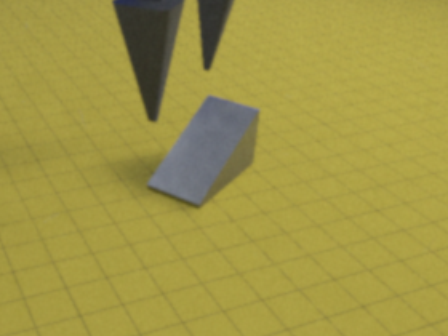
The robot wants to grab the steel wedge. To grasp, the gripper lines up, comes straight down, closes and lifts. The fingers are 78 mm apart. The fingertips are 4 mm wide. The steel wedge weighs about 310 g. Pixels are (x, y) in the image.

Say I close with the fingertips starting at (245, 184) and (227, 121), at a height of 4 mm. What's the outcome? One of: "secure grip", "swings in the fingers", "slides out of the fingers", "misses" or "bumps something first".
slides out of the fingers
